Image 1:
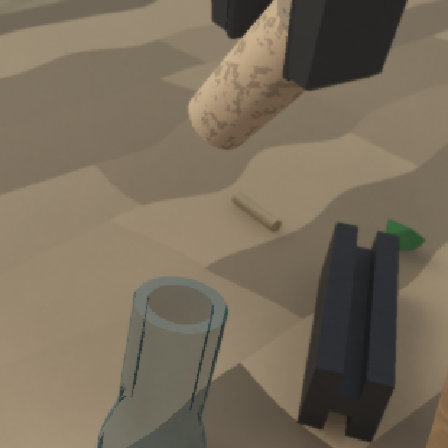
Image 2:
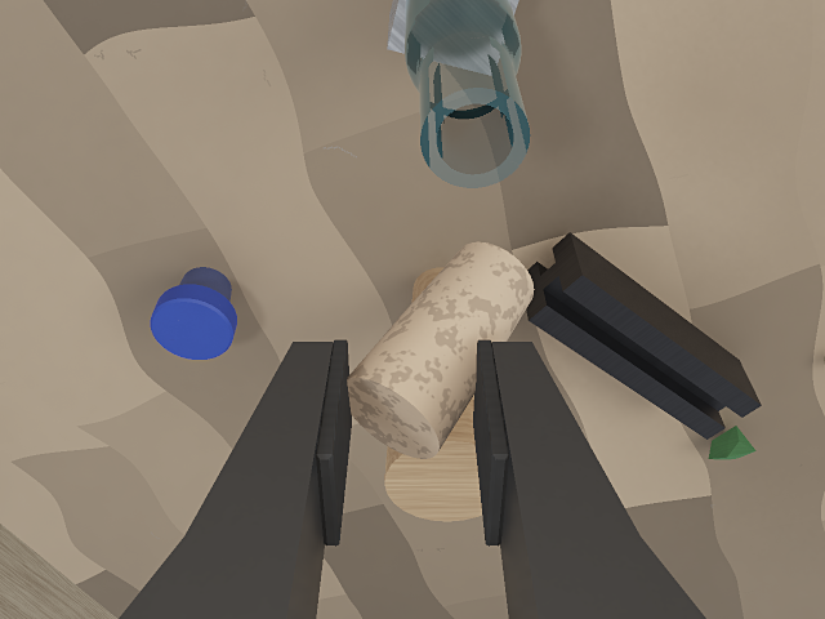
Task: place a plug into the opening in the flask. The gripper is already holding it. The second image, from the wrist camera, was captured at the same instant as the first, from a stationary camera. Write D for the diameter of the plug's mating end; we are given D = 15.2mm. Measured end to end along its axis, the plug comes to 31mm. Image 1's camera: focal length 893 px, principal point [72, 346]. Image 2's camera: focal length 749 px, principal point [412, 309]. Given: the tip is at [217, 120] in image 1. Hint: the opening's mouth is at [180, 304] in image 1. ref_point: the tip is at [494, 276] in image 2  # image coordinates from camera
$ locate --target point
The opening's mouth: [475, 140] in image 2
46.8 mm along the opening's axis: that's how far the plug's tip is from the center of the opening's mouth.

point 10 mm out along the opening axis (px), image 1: [187, 269]
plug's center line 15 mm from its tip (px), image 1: [261, 76]
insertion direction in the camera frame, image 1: [-0.08, 0.77, 0.63]
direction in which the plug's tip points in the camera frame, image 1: [-0.42, 0.35, 0.84]
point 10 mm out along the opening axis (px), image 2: [478, 163]
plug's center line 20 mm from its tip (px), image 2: [429, 364]
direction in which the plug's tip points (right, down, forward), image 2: [0.53, -0.66, 0.53]
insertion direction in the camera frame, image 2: [0.00, -0.64, 0.77]
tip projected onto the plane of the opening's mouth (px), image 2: [475, 140]
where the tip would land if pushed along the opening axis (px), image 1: [180, 303]
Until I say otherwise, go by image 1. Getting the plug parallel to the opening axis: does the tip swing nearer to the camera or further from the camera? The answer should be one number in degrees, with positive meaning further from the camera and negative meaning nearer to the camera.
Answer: -22.6
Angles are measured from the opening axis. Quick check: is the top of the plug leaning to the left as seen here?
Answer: No.
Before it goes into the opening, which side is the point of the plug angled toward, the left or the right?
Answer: It's angled toward the left.
